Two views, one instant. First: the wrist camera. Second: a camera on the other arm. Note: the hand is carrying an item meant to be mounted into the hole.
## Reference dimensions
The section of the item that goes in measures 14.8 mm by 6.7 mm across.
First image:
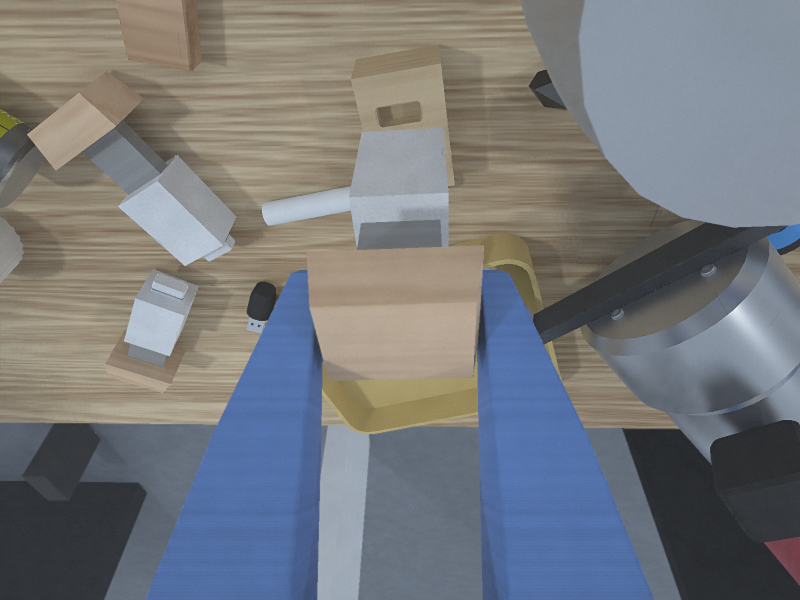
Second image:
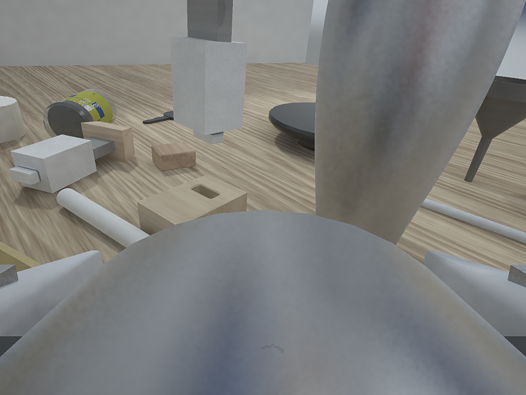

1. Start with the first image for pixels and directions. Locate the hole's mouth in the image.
[399, 115]
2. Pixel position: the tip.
[404, 154]
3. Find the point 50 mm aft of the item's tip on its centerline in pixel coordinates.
[400, 256]
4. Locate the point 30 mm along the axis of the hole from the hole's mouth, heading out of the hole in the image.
[397, 157]
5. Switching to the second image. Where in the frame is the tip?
[208, 139]
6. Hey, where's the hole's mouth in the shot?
[205, 190]
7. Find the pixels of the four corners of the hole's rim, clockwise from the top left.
[189, 188], [200, 183], [220, 193], [210, 198]
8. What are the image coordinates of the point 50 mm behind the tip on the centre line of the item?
[209, 14]
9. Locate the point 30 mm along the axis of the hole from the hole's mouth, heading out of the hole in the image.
[205, 133]
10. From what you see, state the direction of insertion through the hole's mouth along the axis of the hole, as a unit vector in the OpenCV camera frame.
[-0.09, 0.87, 0.48]
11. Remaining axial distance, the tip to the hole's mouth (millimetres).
28 mm
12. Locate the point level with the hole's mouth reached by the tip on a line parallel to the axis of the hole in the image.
[207, 192]
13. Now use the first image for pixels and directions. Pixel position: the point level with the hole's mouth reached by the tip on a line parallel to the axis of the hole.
[406, 115]
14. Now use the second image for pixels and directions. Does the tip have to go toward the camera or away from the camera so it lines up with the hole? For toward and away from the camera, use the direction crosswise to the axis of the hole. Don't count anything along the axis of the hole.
away
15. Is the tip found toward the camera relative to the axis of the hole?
yes
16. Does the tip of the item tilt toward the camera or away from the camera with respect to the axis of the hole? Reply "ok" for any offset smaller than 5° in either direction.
ok
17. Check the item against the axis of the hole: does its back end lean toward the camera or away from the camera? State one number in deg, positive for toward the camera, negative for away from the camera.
-1
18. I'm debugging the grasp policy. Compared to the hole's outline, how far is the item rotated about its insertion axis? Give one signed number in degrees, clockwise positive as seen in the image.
6°
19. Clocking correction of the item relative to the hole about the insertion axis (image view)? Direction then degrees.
CCW 6 deg
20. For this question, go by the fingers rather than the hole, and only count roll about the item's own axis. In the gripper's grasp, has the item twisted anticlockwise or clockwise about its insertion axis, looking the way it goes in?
Anticlockwise
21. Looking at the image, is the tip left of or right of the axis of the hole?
right
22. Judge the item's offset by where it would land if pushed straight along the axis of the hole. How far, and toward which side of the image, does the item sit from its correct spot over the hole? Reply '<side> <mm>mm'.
right 1mm
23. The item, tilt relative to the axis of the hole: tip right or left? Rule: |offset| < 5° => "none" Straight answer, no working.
none
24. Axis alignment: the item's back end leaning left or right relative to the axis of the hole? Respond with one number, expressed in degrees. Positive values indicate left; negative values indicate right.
0
